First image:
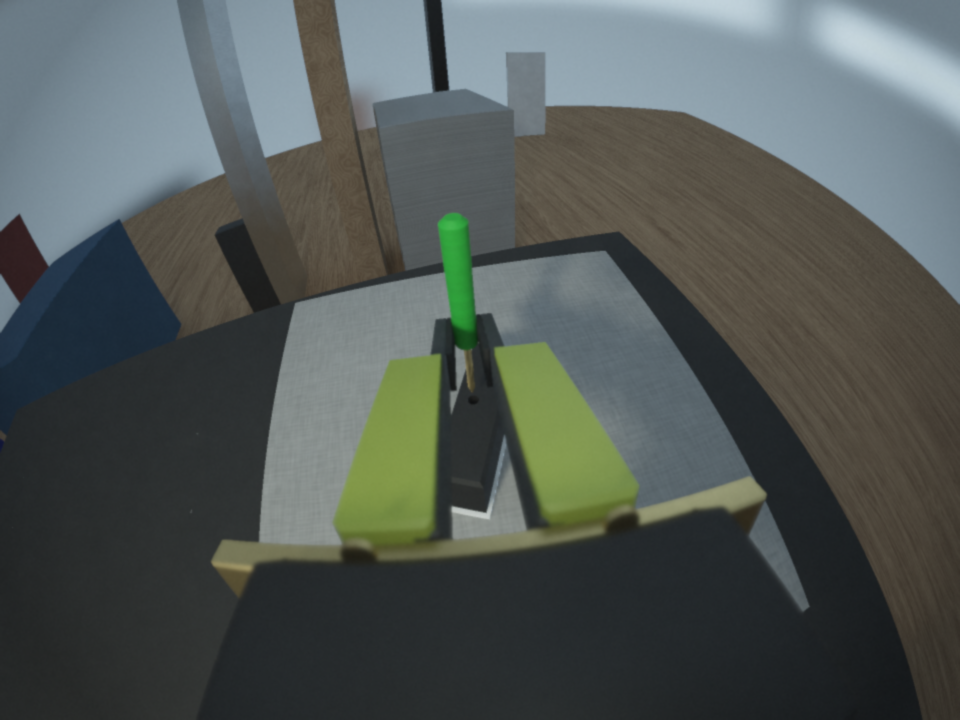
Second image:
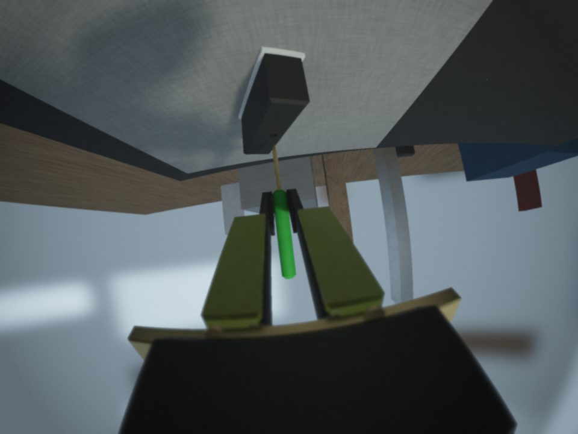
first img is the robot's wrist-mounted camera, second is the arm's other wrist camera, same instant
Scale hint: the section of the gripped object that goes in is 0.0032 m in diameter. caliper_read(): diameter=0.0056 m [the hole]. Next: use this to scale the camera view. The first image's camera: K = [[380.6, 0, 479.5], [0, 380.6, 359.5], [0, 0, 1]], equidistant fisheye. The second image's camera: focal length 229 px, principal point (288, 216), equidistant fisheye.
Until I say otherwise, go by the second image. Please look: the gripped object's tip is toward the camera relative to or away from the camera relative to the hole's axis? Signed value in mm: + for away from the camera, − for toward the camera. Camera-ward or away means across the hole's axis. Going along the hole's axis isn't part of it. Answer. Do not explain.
-0.8
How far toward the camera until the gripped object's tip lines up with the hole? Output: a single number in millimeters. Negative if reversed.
-0.8
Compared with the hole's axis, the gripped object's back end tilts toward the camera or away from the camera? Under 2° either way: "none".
none
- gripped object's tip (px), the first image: (472, 392)
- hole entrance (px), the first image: (473, 399)
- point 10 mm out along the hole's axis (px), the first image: (471, 387)
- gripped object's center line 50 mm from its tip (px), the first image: (463, 314)
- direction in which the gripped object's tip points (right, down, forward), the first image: [0.05, 0.65, 0.76]
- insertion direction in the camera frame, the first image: [0.05, 0.66, 0.75]
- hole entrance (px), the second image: (272, 135)
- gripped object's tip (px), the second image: (273, 144)
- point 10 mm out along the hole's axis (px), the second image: (274, 148)
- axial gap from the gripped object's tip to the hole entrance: 7.0 mm
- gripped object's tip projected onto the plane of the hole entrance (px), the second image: (272, 135)
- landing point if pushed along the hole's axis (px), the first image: (473, 401)
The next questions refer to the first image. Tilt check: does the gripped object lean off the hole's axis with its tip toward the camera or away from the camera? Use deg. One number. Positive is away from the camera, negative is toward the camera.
+1
